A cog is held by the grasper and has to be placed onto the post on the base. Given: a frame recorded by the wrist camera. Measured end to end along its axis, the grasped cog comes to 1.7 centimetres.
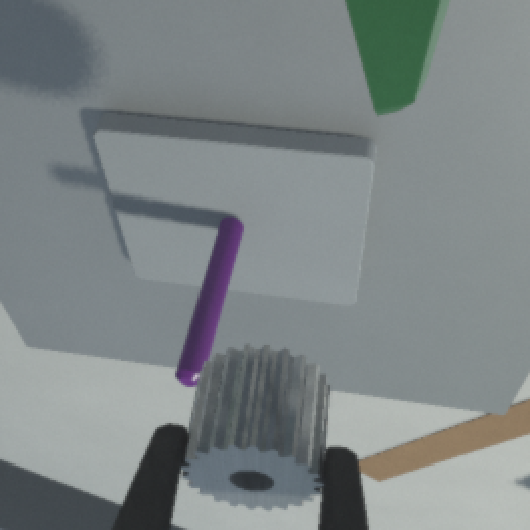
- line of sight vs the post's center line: 61°
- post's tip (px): (187, 382)

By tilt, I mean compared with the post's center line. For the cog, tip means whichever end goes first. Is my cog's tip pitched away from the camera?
Yes.

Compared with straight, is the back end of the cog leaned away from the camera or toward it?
Toward the camera

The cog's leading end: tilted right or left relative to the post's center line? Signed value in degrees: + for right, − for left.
-4

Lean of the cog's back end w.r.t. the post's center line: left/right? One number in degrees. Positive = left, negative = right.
-4
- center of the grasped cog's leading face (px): (264, 384)
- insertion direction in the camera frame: [0.19, -0.87, 0.45]
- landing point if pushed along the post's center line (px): (282, 307)
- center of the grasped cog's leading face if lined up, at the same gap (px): (169, 447)

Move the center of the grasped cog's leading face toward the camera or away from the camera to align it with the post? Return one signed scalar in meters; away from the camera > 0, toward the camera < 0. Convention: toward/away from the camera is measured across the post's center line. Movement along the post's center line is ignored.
0.0342
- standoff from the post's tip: 0.0159 m
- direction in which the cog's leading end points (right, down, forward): [0.11, -0.86, 0.50]
